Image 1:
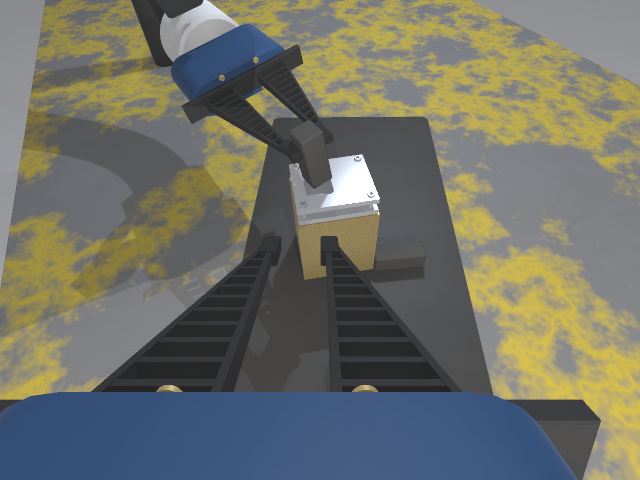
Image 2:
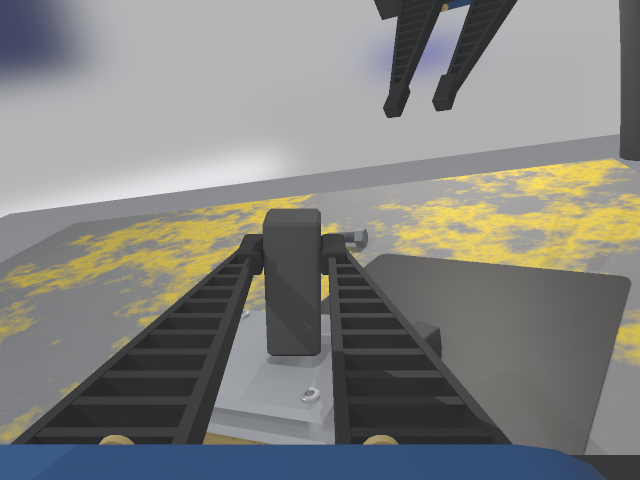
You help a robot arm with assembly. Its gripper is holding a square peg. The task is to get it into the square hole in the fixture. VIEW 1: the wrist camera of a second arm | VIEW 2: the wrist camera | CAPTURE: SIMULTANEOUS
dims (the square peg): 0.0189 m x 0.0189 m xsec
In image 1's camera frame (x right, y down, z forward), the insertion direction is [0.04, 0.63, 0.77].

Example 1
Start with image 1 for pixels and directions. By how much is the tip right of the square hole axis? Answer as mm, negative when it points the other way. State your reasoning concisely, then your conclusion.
Tip at (317, 177), square hole at (318, 185)
Gap along the axis ≈ 4.7 mm
Pushed straight in, it lands at (317, 182)
Its miss has a component of 0.4 px left
Scale that way ≈ 1.21 px/mm
Offset = 0.4 / 1.21 = 0.3 mm
=> -0.3
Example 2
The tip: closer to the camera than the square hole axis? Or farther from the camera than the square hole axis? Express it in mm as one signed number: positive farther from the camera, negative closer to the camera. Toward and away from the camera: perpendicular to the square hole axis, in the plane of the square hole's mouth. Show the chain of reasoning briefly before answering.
Image 1: tip at (317, 177), square hole at (318, 185)
Image 2: tip at (295, 343), square hole at (302, 348)
Let g be the gap along the axis, d the offset away from image 1's camera, and s the offset to the right in image 1
s ≈ -0.4 mm
In image 1 it looks 6.3 mm out along the axis: 0.74 g + 0.67 d = 6.3
In image 2 it looks 2.2 mm out along the axis: 0.86 g - 0.4 d + 0.32 s = 2.2
Solving: g = 4.7 mm, d = 4.2 mm
=> 4.2
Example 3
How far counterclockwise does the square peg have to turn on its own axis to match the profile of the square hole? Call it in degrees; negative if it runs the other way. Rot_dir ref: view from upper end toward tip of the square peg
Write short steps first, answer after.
Across its tip, its midline runs from (309, 183) to (325, 172)
Matched to the square hole, that would run from (307, 180) to (327, 175)
So it's rolled about 23° counterclockwise
=> -23
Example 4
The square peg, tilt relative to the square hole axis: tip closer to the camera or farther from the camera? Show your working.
If it were straight, the square peg would be seen about 49° from end-on
It's seen about 44° from end-on
Its upper end leans 49 - 44 = 5° closer to the camera, so its tip points farther from the camera
=> farther
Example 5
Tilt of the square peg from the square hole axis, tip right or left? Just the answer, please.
right
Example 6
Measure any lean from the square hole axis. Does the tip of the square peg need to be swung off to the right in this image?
No.
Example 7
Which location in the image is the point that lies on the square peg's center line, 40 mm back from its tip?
(307, 140)
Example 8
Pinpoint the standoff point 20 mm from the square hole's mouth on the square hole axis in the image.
(317, 166)
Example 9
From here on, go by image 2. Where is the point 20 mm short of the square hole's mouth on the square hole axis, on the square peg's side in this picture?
(292, 301)
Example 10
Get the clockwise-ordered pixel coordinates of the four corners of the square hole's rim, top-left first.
(289, 331), (339, 334), (317, 367), (264, 362)
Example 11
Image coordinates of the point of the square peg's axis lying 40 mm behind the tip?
(293, 240)
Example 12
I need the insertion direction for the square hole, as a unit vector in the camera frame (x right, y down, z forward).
[0.17, 0.93, 0.33]
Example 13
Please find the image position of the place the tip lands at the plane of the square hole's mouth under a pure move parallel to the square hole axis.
(297, 354)
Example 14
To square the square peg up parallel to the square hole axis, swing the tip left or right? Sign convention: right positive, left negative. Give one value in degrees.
10
